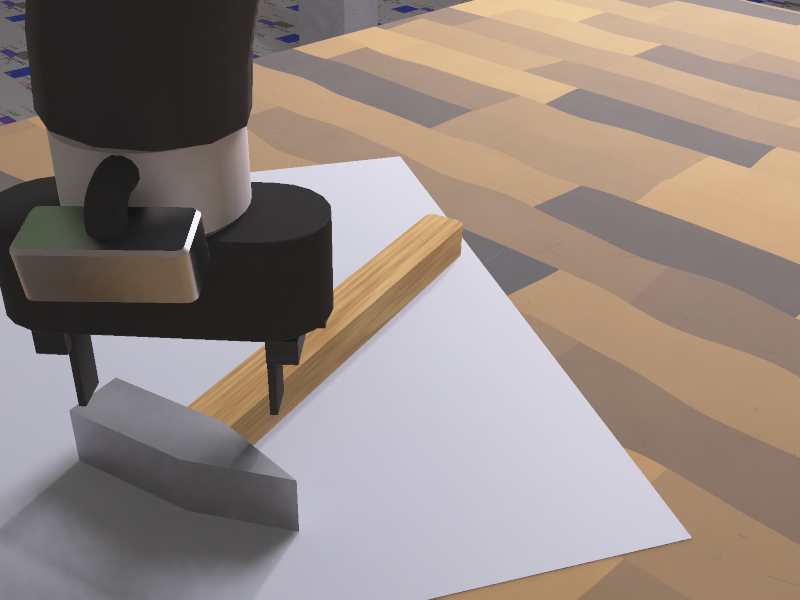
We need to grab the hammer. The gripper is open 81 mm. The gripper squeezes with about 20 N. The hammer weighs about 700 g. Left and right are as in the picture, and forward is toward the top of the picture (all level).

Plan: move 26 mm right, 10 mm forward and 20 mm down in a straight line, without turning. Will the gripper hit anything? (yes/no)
yes
